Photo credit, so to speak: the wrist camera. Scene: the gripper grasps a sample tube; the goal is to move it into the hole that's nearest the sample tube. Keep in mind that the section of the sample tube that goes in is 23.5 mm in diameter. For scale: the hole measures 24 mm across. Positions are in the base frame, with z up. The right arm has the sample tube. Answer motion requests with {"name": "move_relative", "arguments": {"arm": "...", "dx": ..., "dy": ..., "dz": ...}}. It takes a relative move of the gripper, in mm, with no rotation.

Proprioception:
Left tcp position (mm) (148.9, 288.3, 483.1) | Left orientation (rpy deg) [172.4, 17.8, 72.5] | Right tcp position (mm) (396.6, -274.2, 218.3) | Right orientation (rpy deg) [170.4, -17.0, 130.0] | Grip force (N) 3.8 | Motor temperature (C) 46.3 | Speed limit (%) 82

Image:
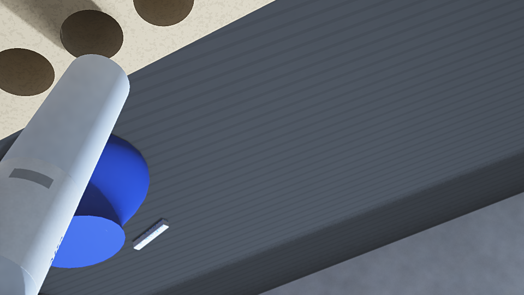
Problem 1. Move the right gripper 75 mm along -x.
{"name": "move_relative", "arguments": {"arm": "right", "dx": -75.0, "dy": 0.0, "dz": 0.0}}
